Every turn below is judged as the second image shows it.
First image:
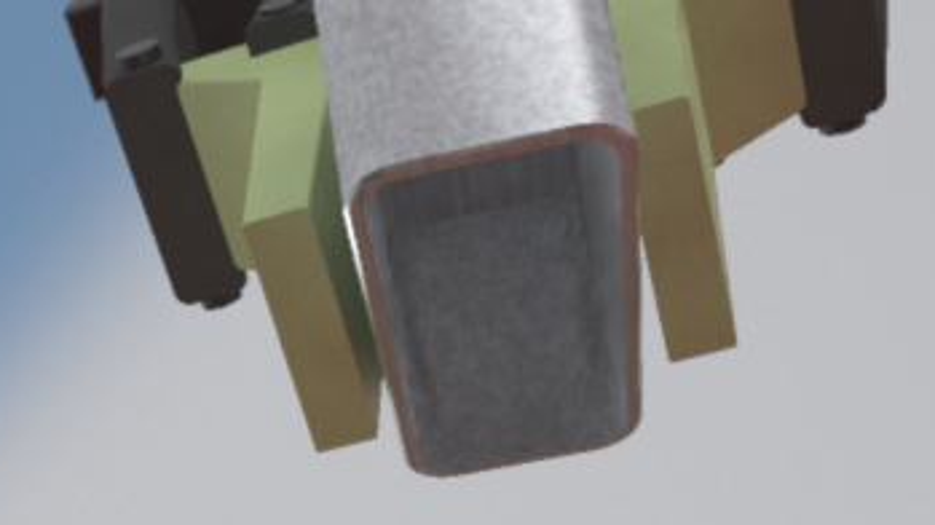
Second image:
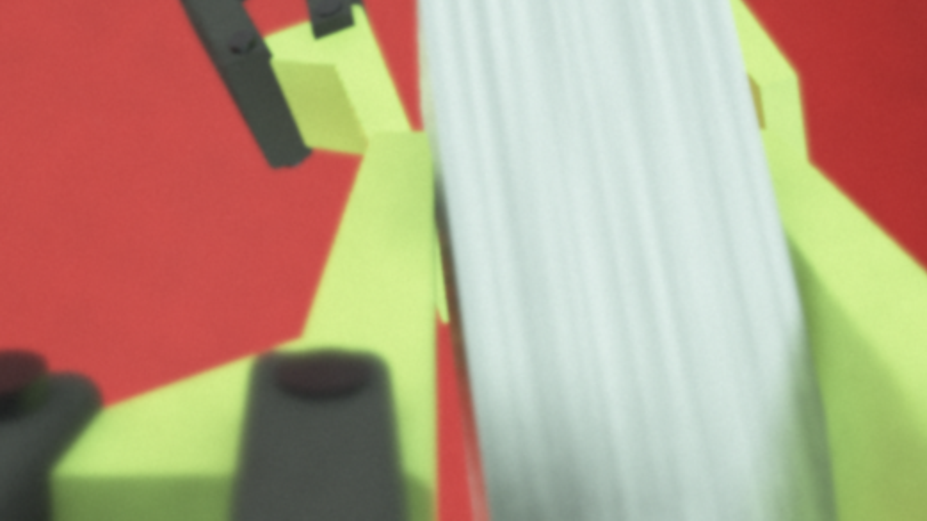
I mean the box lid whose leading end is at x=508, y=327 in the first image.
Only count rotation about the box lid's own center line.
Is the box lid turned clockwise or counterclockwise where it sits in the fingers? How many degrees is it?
Counterclockwise, 7 degrees
